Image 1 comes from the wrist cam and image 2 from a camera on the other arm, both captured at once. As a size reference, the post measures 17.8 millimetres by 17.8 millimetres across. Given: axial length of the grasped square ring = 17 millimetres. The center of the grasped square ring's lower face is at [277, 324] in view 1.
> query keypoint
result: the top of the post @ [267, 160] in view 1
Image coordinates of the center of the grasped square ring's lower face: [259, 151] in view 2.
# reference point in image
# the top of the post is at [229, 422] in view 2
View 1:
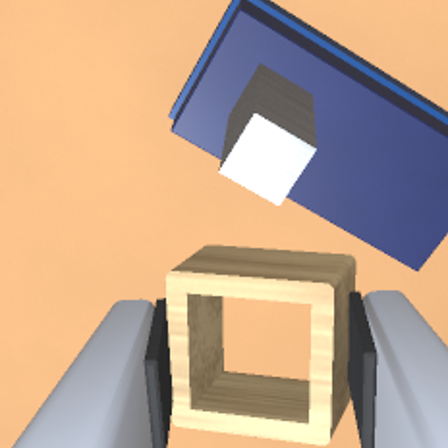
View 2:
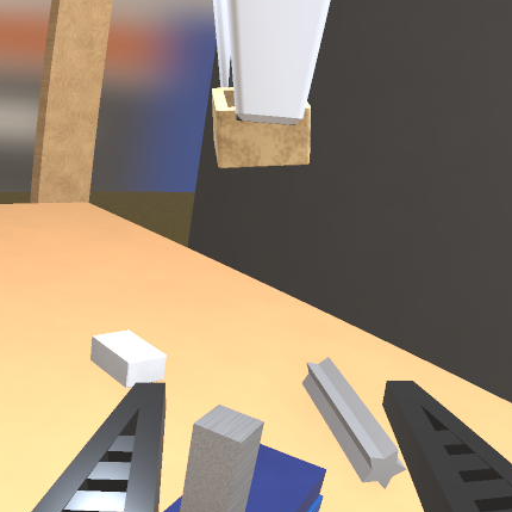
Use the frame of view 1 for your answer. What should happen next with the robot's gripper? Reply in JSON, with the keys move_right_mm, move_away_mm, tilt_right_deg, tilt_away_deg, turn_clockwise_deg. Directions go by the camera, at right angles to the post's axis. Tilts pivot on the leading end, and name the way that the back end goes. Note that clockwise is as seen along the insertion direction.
{"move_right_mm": -3.4, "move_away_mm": 4.6, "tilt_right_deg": 15, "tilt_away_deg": 10, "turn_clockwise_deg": 33}
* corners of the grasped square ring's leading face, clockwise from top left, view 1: [202, 243], [356, 254], [351, 403], [206, 386]
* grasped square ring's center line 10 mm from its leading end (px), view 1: [260, 344]
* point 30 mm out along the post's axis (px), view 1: [264, 208]
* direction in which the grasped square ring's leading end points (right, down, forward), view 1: [0.29, -0.34, 0.89]
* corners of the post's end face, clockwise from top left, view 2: [193, 423], [219, 404], [264, 421], [241, 442]
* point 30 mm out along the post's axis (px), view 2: [244, 340]
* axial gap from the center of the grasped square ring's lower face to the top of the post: 88.5 mm
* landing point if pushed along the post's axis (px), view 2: [215, 416]
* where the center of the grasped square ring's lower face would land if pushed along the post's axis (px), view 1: [281, 143]

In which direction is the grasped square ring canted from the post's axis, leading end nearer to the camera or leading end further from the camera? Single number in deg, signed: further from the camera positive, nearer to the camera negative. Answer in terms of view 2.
16.3
